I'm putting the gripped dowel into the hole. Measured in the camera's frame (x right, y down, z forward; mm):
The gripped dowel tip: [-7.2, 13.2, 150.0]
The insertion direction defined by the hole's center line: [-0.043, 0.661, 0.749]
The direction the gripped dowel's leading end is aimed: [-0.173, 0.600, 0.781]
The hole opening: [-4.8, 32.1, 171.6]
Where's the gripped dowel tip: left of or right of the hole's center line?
Left
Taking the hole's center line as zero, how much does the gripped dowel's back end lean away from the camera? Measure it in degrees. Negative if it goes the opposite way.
-4
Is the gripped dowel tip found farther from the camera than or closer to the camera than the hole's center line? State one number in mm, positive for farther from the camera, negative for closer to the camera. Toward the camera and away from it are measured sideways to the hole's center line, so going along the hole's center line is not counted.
-0.1
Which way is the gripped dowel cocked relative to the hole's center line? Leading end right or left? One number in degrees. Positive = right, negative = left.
-8
